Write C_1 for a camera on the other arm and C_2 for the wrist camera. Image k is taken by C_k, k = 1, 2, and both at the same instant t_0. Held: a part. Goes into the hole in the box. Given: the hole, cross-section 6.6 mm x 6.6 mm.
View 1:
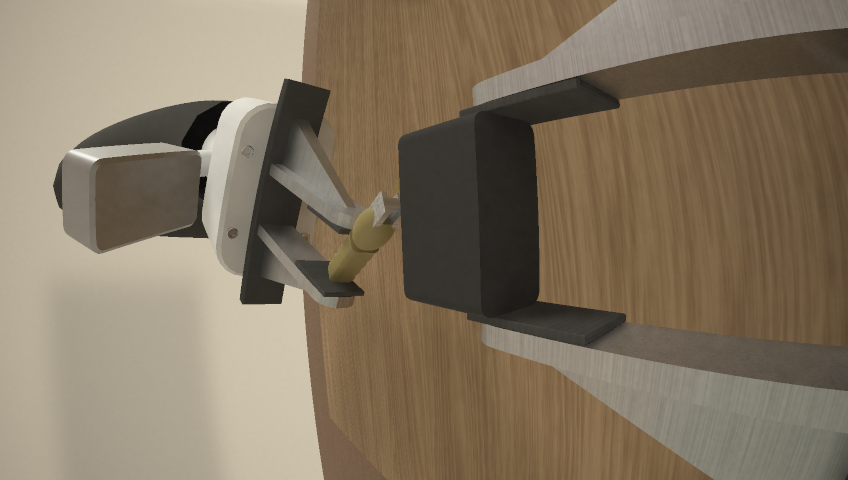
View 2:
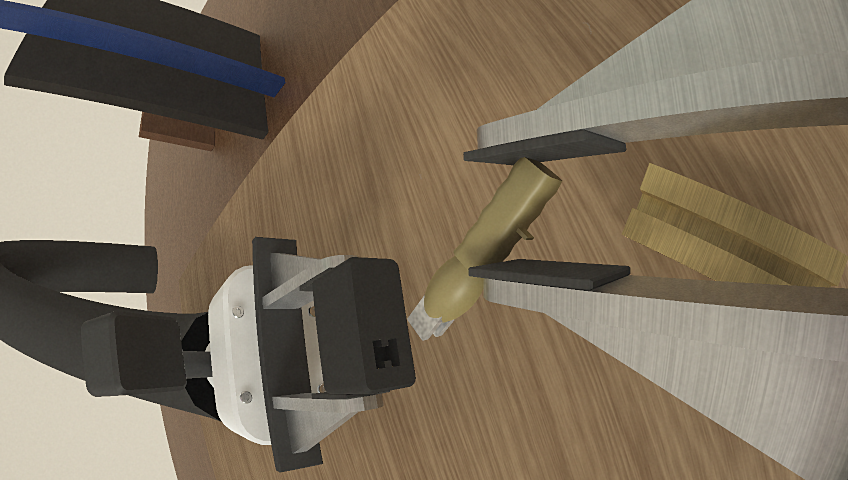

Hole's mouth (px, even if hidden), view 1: [427, 180]
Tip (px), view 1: [394, 202]
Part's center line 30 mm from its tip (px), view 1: [350, 259]
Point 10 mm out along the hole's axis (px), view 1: [398, 184]
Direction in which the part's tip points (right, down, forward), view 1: [0.47, -0.48, -0.74]
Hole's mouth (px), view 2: [386, 353]
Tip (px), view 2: [424, 328]
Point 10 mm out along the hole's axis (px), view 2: [412, 348]
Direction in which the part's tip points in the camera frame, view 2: [-0.49, 0.75, 0.44]
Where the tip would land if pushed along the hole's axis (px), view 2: [387, 337]
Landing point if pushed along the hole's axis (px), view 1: [431, 198]
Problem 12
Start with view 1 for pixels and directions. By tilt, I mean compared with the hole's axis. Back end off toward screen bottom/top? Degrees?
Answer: Toward screen bottom, 30°
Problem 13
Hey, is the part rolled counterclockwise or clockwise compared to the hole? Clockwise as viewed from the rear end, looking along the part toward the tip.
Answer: Counterclockwise
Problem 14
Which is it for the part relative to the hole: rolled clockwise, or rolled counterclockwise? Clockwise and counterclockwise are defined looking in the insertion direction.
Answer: Counterclockwise
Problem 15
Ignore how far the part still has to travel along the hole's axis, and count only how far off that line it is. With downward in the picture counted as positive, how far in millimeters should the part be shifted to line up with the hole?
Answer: -3.8 mm
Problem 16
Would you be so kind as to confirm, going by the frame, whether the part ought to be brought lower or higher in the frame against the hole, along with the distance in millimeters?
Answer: Higher, 3.8 mm
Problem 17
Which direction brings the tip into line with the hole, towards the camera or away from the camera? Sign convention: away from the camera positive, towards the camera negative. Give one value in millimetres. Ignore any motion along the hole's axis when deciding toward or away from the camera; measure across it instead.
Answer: -0.6
